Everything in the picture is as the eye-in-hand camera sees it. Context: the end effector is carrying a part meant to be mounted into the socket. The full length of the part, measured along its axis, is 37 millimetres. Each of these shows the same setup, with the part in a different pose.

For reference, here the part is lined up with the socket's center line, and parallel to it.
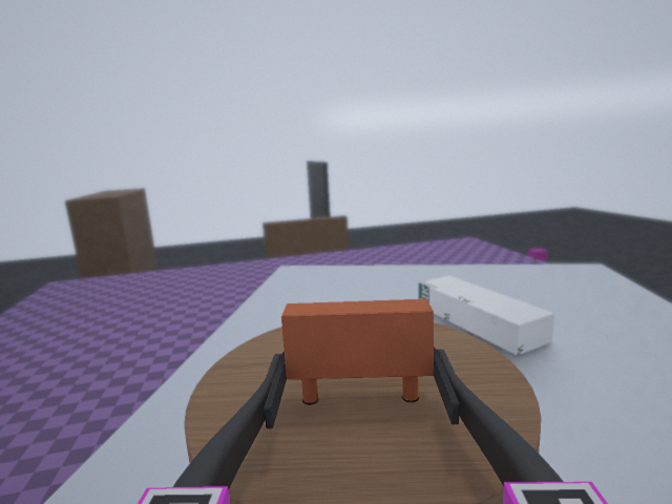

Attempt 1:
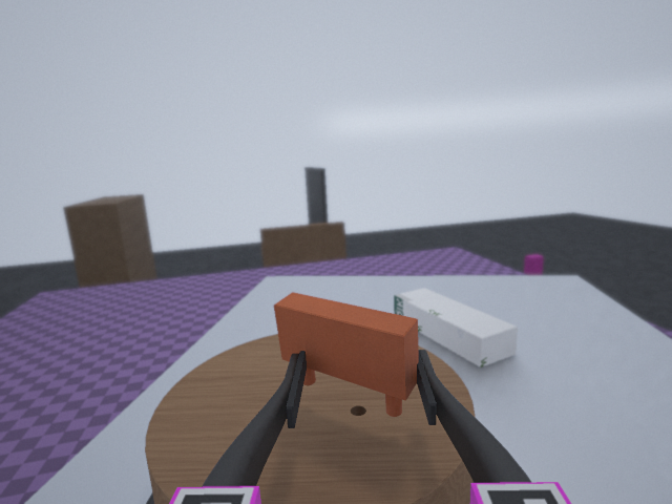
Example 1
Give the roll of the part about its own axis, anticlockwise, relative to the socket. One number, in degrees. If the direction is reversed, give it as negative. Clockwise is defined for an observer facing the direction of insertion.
-30
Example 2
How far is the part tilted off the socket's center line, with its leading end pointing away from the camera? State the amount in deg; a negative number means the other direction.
+7
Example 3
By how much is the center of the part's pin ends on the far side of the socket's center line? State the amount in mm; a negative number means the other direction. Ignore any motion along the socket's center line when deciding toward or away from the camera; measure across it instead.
-8
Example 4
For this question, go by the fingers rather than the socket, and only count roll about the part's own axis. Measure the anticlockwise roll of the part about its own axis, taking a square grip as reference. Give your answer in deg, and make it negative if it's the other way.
-30
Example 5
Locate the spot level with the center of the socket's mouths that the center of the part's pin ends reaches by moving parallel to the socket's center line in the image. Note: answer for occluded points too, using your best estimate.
(350, 420)

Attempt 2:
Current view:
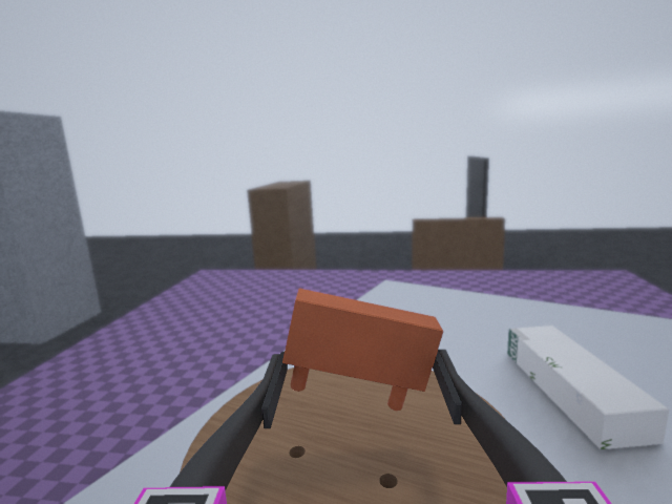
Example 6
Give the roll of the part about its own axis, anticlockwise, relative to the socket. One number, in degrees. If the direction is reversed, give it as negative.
+25
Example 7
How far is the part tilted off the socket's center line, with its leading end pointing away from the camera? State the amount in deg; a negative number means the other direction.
+1
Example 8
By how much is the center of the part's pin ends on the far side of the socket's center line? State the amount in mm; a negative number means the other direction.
+7
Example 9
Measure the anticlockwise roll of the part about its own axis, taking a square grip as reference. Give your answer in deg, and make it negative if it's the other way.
+2
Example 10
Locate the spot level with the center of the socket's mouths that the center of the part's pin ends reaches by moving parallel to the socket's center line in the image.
(348, 451)

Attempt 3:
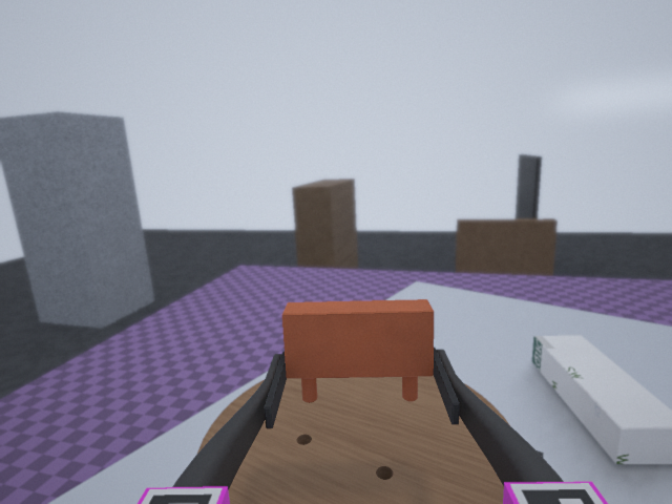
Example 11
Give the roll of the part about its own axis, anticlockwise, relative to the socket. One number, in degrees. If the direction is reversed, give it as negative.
+30
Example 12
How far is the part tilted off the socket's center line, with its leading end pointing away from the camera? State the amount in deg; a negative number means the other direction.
-1
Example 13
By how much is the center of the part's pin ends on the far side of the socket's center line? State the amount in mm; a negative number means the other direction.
-4
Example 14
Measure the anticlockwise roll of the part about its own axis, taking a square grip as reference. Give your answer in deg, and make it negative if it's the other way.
0
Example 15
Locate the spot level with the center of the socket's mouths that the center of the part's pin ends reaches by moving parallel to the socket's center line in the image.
(362, 461)

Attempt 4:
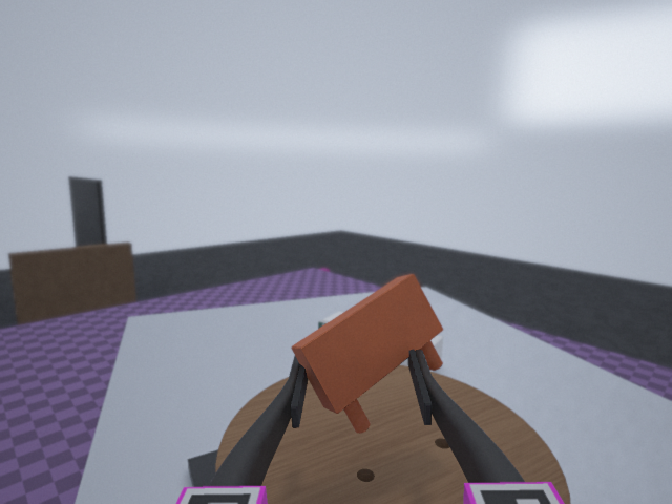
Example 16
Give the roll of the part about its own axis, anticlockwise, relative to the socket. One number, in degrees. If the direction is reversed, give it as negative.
0
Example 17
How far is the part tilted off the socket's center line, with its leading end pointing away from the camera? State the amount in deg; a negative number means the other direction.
-3
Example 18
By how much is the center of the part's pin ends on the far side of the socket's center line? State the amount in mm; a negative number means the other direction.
-3
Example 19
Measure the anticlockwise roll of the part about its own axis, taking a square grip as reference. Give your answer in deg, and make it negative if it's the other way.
+29
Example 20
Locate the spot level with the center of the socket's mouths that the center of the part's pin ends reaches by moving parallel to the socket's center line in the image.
(398, 462)

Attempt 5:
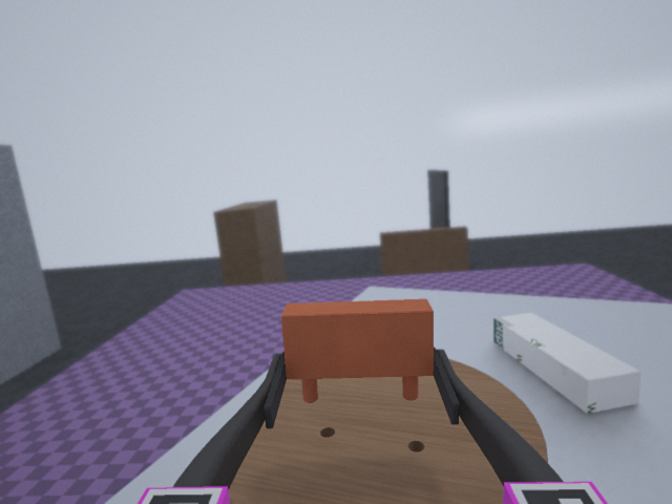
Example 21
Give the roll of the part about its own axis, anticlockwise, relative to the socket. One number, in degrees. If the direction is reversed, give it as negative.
+18
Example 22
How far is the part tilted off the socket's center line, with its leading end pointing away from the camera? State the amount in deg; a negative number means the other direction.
+2
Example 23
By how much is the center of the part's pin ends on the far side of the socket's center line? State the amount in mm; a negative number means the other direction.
-9
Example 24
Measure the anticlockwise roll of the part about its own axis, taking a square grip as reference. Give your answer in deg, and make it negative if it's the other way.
0
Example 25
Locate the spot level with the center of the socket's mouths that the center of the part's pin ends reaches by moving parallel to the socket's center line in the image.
(365, 454)

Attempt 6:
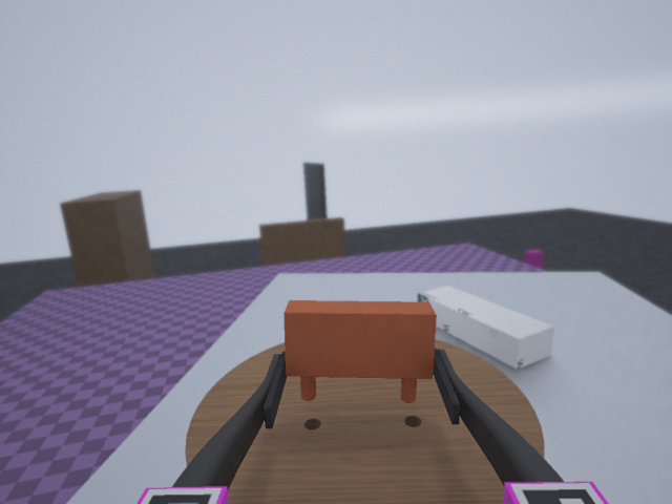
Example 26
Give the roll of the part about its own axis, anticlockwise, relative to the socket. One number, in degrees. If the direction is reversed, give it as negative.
-1
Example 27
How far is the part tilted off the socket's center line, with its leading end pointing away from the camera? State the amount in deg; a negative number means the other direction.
0
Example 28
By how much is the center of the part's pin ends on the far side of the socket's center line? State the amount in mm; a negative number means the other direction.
+3
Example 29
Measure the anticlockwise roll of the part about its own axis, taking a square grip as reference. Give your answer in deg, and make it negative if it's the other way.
0
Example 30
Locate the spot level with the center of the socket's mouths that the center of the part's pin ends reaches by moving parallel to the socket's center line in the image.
(358, 417)

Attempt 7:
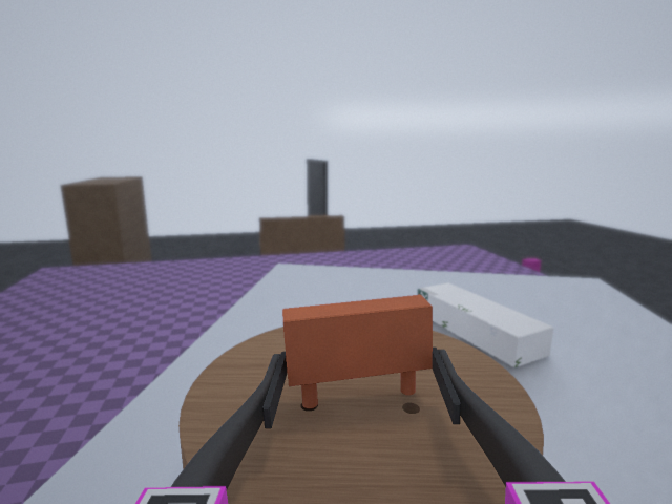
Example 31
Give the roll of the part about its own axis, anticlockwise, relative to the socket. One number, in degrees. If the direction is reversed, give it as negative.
+10
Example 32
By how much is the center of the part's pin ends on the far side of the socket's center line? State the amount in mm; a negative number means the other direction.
+3
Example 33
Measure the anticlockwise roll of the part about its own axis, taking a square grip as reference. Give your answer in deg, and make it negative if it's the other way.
+10
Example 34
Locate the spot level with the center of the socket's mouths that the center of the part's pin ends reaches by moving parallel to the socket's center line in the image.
(360, 401)
